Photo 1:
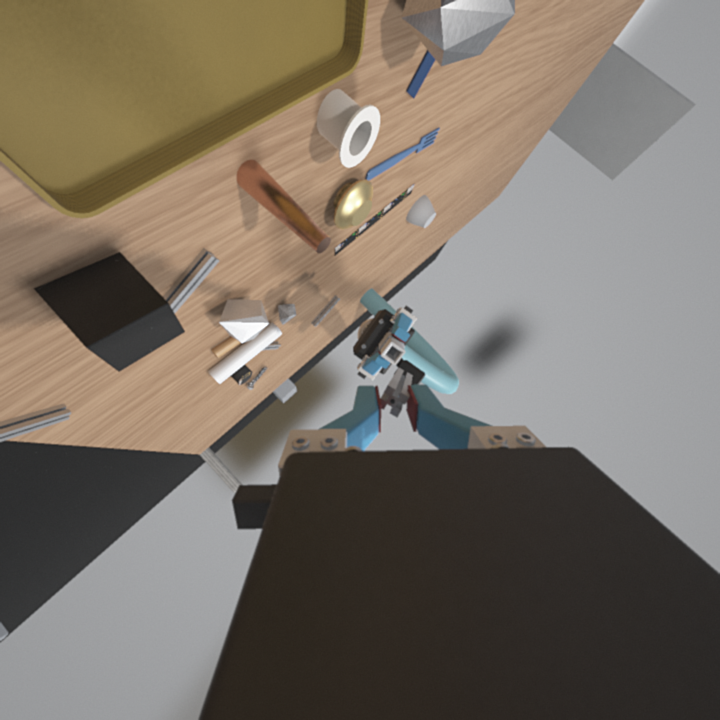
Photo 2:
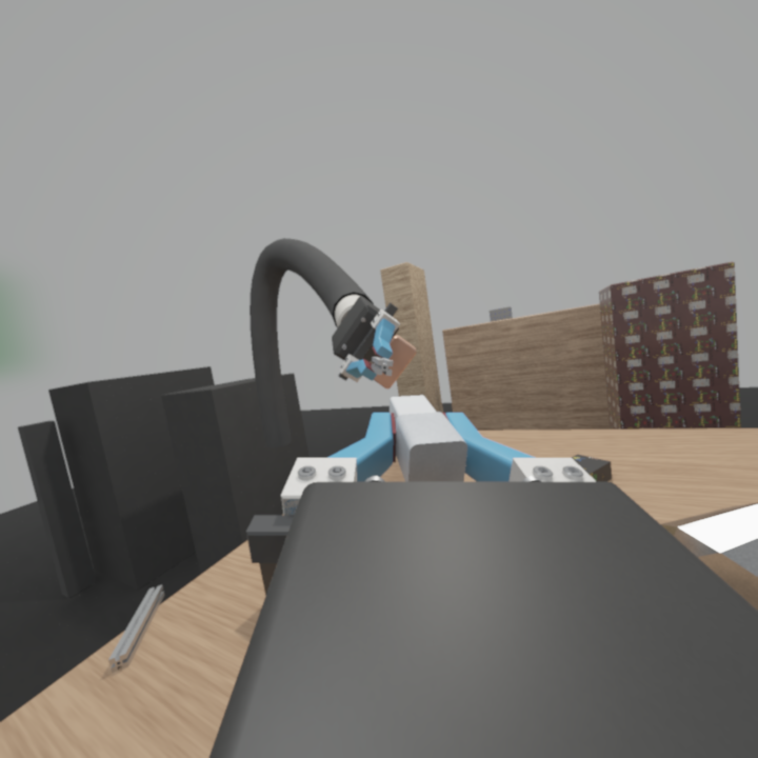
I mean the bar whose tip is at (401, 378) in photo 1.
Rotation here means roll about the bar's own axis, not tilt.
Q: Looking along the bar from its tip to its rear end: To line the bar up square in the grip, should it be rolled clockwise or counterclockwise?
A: clockwise
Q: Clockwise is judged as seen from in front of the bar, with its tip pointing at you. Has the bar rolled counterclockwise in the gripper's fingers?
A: yes
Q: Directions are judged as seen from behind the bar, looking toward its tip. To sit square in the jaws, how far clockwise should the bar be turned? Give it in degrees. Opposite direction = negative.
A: -29
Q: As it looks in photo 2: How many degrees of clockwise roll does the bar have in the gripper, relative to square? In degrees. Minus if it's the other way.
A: -29
